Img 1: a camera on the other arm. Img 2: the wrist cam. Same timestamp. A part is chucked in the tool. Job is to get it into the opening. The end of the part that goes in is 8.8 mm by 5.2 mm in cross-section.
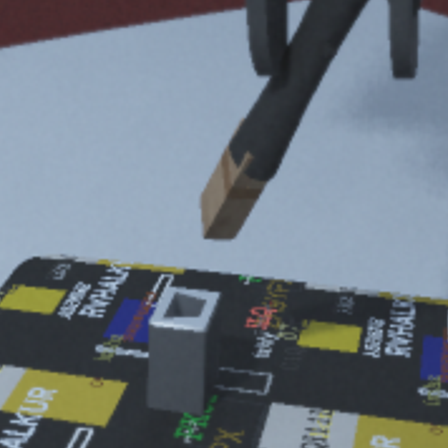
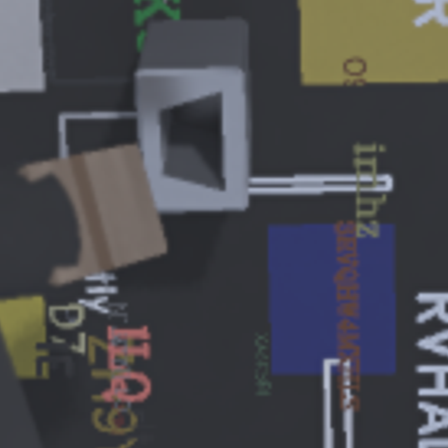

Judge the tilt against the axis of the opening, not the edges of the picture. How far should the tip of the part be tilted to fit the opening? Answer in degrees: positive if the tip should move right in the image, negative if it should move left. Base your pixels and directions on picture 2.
-27°
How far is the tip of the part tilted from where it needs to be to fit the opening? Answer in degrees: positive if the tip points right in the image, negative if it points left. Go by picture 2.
+27°
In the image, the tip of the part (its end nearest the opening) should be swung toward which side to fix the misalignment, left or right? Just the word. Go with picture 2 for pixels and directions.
left
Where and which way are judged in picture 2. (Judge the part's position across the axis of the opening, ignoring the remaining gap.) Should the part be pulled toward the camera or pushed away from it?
pulled
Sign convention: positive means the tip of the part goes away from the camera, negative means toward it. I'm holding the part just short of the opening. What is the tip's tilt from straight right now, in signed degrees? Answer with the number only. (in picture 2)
8
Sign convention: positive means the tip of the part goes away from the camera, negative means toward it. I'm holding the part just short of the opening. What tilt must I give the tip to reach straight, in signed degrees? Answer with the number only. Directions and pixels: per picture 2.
-8
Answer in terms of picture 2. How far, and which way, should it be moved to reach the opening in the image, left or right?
4.1 mm right
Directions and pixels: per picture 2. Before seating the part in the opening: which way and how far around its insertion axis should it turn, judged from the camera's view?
clockwise 19°
